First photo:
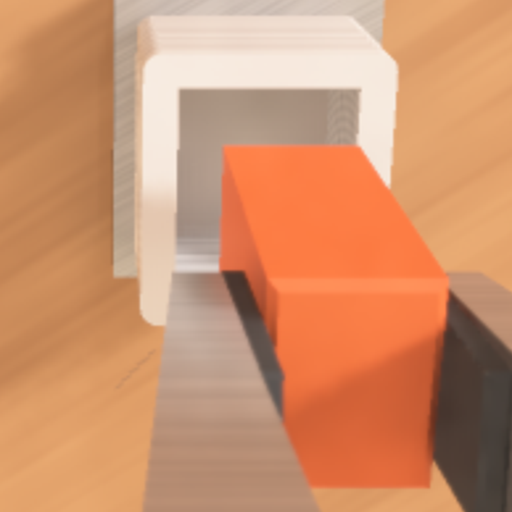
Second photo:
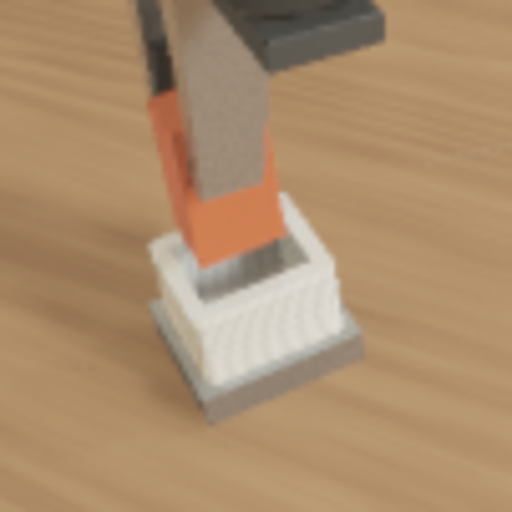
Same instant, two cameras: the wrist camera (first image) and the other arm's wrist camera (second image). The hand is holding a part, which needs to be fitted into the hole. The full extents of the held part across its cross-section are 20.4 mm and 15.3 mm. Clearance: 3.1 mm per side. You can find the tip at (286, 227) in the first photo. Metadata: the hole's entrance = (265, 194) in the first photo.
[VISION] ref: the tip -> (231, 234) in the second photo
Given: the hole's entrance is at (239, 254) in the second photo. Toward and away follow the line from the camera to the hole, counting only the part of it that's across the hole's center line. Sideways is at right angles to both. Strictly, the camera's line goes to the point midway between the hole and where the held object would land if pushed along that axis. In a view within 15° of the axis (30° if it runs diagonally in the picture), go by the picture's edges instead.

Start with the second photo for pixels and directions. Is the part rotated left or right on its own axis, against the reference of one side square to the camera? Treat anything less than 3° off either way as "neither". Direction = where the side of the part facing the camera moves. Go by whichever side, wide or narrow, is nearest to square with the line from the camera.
right

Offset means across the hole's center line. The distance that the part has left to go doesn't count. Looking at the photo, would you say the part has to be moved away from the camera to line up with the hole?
Yes

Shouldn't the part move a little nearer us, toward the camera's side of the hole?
No
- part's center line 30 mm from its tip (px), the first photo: (335, 347)
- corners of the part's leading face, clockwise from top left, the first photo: (230, 151), (349, 151), (340, 301), (225, 301)
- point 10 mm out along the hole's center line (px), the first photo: (277, 224)
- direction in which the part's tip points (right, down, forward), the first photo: [0.00, -0.28, 0.96]
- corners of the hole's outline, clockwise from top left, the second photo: (169, 247), (272, 205), (311, 260), (203, 306)
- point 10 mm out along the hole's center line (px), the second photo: (232, 222)
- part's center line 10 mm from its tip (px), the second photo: (224, 201)
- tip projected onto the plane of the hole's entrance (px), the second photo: (236, 259)
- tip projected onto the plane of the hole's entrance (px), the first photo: (276, 203)

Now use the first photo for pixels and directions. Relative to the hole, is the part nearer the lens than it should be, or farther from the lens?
Farther

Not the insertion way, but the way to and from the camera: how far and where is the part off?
1.6 mm too far from the camera
